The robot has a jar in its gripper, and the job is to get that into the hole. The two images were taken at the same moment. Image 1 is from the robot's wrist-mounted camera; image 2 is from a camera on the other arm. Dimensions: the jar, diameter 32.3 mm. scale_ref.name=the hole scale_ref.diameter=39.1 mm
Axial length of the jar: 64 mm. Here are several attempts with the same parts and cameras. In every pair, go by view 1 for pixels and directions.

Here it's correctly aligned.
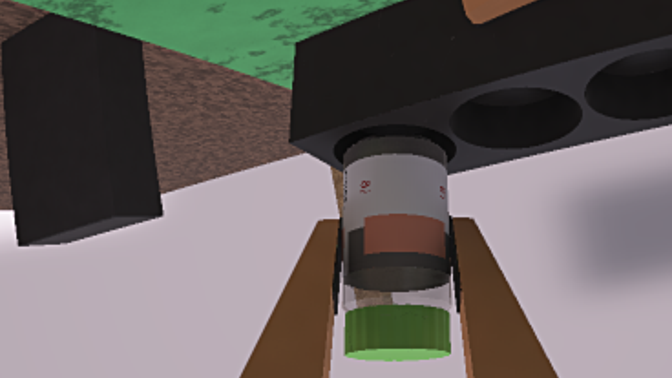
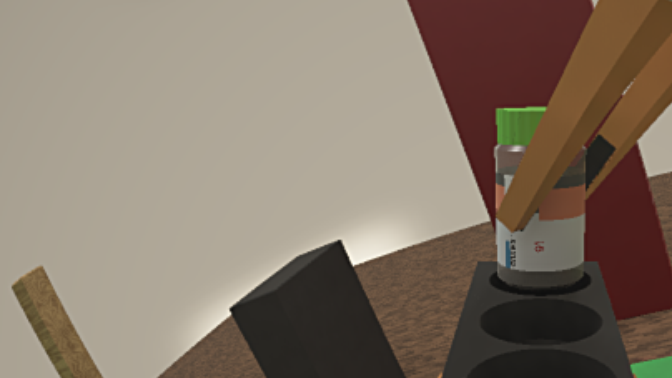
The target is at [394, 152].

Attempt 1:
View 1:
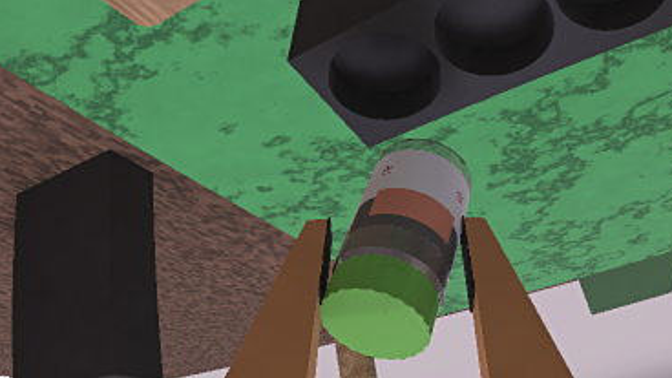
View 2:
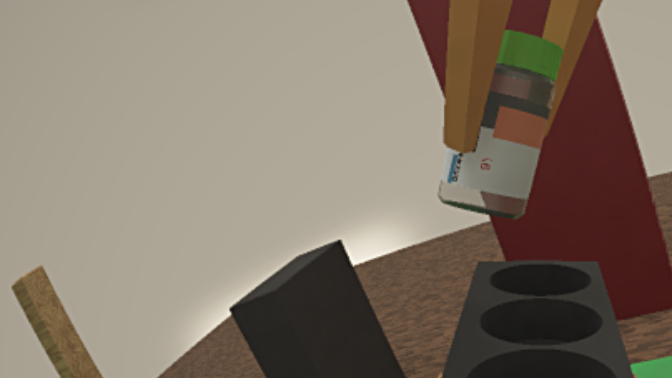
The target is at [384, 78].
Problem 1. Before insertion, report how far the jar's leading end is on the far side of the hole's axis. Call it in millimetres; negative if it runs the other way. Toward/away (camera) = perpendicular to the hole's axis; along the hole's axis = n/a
17.8
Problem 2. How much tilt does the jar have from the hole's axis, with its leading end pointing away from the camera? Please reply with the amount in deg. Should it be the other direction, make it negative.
8
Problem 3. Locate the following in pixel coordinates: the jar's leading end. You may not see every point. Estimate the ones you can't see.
[425, 174]
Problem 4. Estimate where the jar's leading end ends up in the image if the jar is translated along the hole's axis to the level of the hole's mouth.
[423, 116]
